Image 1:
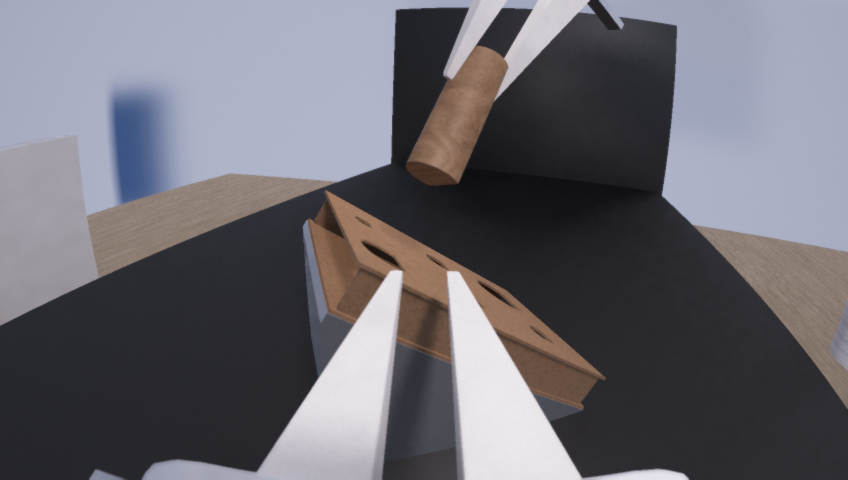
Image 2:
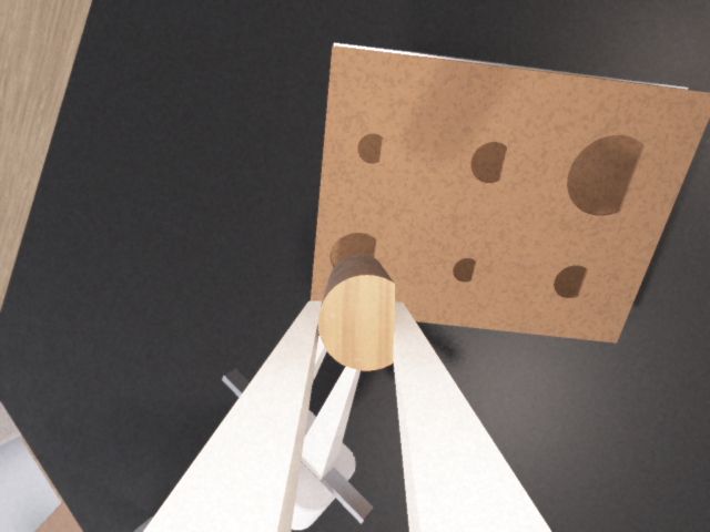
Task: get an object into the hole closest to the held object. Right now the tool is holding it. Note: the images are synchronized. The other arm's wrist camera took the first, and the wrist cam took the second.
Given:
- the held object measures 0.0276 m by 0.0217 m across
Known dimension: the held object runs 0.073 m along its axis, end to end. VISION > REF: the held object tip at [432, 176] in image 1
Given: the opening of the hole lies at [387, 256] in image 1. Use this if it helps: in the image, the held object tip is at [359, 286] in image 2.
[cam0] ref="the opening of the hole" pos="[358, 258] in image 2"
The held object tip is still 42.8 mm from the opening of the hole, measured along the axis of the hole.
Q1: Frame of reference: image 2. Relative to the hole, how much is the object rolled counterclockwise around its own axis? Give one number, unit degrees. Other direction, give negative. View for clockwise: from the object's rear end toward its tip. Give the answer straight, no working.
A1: 6
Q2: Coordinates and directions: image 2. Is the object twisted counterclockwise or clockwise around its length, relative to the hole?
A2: Counterclockwise
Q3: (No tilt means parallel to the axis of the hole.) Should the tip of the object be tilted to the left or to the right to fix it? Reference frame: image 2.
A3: The tip should be tilted to the right.
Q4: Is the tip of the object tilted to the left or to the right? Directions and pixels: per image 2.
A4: The tip is tilted to the left.
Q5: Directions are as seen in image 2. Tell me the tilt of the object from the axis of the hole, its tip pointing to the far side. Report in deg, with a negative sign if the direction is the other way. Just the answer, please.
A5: 19
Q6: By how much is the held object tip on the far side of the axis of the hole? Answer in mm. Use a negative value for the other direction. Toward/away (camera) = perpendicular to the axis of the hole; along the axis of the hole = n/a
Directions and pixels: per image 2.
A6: -6.0
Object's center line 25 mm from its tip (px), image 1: [451, 133]
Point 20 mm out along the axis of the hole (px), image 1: [409, 220]
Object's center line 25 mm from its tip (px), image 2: [361, 295]
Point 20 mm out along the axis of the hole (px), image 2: [357, 275]
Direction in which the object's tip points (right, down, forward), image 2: [-0.02, -0.10, 0.99]
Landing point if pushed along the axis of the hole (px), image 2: [360, 247]
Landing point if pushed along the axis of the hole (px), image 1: [385, 251]
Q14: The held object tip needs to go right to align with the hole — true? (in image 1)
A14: Yes
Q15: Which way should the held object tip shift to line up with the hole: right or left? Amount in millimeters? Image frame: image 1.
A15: 2.0 mm right
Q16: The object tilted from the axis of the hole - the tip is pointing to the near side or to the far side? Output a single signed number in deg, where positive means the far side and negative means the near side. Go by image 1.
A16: -18
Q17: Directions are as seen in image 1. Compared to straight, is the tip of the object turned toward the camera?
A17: Yes
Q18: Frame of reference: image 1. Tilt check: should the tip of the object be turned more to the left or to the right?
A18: left
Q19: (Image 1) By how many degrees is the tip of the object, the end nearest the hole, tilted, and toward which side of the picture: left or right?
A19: 7° to the right
